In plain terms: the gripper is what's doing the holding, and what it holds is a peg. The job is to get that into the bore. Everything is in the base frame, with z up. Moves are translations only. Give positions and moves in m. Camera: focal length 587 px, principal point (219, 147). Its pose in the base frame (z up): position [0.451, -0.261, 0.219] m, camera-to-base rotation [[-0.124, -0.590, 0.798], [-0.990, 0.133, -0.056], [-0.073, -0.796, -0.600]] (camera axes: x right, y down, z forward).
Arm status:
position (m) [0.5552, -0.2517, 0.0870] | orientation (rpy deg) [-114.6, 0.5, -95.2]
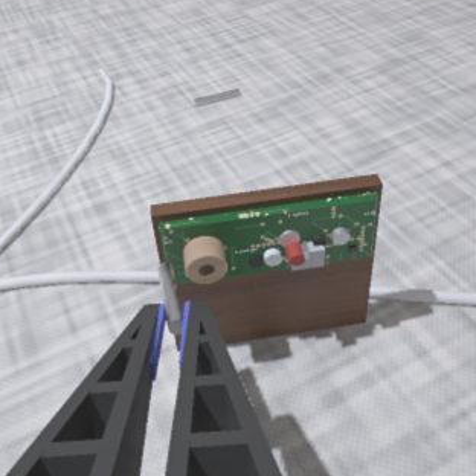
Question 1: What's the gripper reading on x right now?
0.5552

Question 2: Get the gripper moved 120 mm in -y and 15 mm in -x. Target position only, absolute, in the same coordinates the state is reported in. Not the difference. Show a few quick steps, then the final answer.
Now at [0.5552, -0.2517, 0.0870]
Move by [-0.0150, -0.1200, 0.0000]
x: 0.5552 - 0.0150 = 0.5402
y: -0.2517 - 0.1200 = -0.3717
z: 0.0870 + 0.0000 = 0.0870
Answer: [0.5402, -0.3717, 0.0870]
